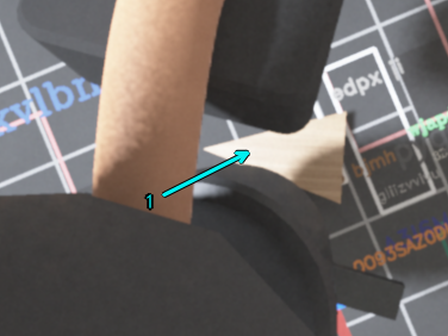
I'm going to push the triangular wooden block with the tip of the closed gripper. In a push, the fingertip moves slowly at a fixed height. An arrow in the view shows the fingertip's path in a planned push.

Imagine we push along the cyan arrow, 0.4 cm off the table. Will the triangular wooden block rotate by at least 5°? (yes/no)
yes
